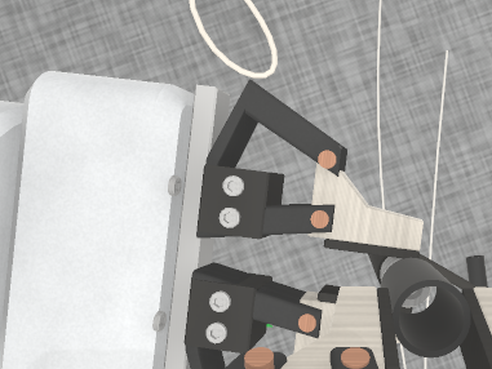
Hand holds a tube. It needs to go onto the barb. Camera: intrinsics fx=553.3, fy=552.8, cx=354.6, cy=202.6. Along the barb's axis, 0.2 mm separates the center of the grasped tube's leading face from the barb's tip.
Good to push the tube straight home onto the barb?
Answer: Yes. It's lined up and straight, so push it straight on.
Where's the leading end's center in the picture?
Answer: (411, 288)
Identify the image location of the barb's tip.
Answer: (410, 287)
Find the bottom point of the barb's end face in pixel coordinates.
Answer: (410, 306)
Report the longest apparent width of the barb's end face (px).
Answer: 39 px
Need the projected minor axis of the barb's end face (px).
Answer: 38 px
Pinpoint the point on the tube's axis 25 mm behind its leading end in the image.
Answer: (428, 313)
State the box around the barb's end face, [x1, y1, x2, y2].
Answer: [391, 268, 429, 306]
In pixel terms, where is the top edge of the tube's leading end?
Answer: (411, 257)
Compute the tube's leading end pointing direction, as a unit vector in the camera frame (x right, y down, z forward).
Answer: [-0.03, -0.05, 1.00]
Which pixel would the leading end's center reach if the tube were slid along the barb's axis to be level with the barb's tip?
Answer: (410, 288)
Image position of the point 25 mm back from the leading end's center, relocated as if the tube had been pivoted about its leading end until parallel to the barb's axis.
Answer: (428, 313)
